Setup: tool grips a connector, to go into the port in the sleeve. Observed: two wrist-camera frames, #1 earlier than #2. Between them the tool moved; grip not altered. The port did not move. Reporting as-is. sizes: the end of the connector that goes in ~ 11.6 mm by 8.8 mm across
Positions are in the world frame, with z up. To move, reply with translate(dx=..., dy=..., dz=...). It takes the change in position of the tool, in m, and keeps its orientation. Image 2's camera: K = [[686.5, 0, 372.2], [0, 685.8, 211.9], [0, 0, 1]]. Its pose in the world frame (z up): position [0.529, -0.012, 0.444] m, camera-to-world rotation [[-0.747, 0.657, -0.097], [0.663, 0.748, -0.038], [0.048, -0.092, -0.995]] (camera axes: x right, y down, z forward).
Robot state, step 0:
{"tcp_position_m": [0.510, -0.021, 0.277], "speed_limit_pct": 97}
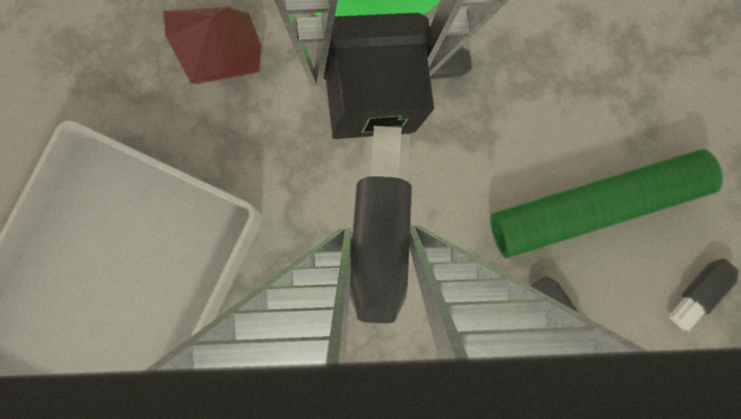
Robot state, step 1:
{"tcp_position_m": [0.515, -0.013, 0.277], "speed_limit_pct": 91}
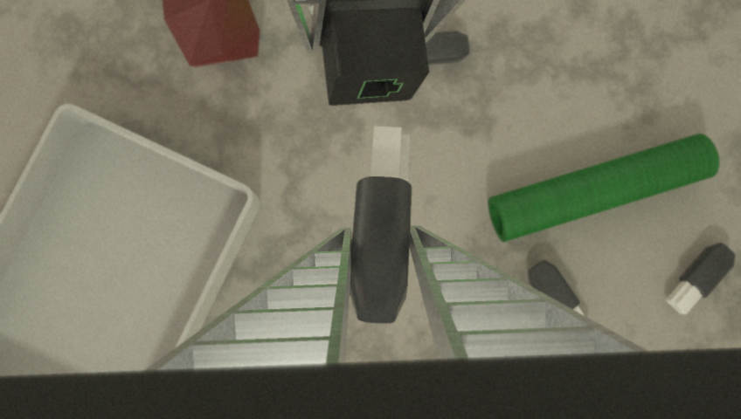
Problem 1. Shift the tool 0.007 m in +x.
translate(dx=0.007, dy=0.000, dz=0.000)
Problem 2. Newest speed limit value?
91%
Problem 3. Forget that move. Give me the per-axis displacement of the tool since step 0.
[0.005, 0.008, 0.000]
